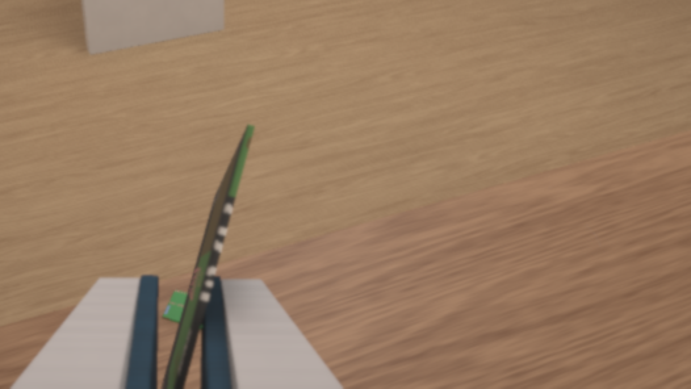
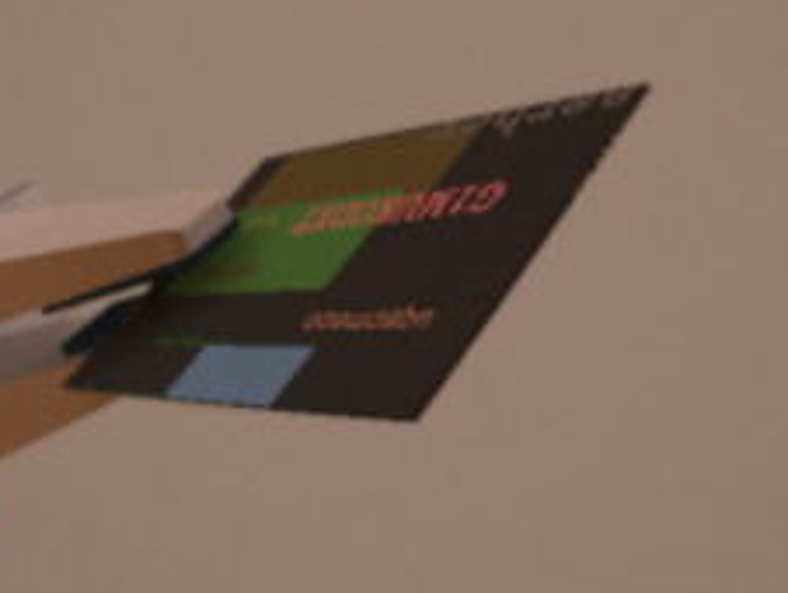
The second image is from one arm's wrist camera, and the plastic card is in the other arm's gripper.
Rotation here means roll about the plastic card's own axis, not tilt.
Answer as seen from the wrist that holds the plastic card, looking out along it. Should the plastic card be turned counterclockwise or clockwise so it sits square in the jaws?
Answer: Counterclockwise

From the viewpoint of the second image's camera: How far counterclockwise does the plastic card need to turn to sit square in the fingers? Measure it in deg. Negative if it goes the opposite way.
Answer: -15.6
